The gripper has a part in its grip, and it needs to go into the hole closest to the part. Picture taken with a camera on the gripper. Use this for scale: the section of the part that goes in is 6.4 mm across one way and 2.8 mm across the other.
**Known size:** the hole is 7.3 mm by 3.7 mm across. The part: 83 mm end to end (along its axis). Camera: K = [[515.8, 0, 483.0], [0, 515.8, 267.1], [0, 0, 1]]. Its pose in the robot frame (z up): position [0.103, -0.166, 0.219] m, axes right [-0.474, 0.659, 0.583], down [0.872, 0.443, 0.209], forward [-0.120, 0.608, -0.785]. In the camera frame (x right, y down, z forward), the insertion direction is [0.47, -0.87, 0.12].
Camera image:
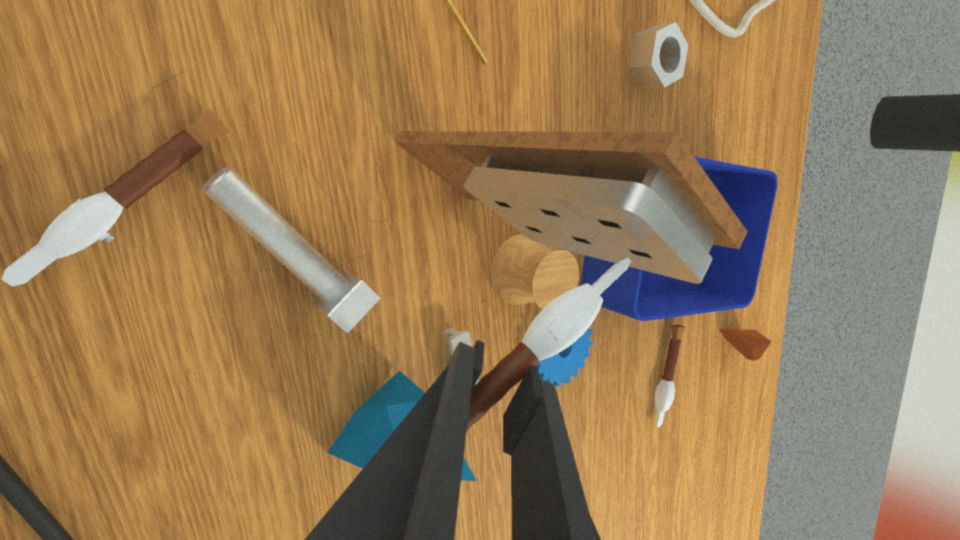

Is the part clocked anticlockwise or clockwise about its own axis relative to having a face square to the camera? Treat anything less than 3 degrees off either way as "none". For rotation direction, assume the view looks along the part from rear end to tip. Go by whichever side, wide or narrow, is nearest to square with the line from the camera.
Clockwise

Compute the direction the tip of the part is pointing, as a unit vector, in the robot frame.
[-0.94, 0.31, 0.15]

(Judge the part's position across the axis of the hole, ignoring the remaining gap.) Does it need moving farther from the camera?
Yes.

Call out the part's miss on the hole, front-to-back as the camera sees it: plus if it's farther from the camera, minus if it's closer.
-3.4 mm

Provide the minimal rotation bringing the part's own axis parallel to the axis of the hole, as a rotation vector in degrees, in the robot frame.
[0, -9, 18]

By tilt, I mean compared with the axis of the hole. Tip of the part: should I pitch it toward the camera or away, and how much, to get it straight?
Toward, 9°

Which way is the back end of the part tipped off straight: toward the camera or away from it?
The back end is tipped toward the camera.

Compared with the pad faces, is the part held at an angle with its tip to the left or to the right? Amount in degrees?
Right, 24 degrees

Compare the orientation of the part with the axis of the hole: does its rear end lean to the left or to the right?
Left

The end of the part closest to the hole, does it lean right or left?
It leans right.

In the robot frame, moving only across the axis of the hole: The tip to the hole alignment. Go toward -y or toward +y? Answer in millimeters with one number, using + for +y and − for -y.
4.2

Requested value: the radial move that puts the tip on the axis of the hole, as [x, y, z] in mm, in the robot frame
[0.0, 4.2, -0.2]

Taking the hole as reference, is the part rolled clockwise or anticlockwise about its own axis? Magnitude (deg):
Anticlockwise, 38 degrees

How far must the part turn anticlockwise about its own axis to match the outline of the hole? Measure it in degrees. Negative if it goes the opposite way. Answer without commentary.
-38

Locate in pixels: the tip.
(627, 260)

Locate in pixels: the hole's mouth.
(640, 253)

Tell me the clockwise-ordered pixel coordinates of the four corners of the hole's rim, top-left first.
(627, 248), (647, 253), (653, 259), (633, 254)

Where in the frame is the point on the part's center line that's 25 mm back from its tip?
(566, 317)

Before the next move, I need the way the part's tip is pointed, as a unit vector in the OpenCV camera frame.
[0.74, -0.65, 0.18]

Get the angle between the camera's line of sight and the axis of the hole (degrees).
74 degrees

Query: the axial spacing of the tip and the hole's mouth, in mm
4.3 mm

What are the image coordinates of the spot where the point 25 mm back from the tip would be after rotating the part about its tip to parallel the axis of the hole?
(588, 336)

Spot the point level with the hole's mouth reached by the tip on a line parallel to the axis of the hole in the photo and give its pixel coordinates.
(633, 247)

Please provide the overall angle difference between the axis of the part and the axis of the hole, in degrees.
20 degrees
